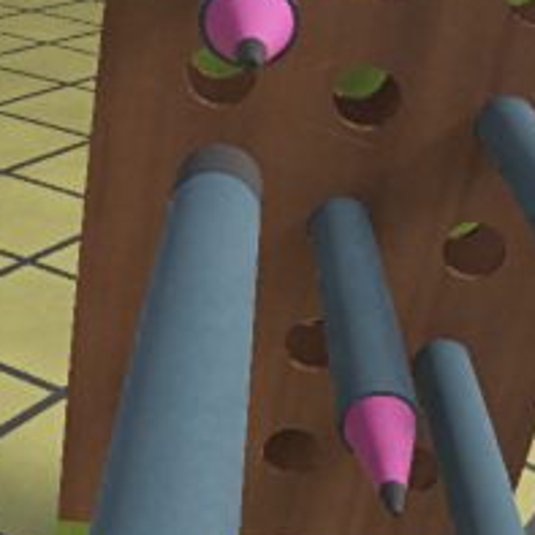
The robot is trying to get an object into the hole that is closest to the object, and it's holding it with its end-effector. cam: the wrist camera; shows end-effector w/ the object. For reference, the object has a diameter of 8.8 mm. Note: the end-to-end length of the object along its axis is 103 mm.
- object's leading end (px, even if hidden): x=219, y=180
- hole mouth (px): x=221, y=75
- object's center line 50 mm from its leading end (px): x=182, y=416
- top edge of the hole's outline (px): x=221, y=43
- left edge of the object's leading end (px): x=186, y=179
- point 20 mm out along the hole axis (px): x=220, y=115
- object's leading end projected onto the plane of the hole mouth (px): x=222, y=76
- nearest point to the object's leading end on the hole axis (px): x=218, y=179
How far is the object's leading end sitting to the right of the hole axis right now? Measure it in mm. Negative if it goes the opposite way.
0.1
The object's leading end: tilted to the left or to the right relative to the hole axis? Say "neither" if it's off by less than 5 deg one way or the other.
neither
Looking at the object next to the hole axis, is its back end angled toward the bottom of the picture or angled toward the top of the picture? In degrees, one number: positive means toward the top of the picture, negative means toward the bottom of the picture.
0
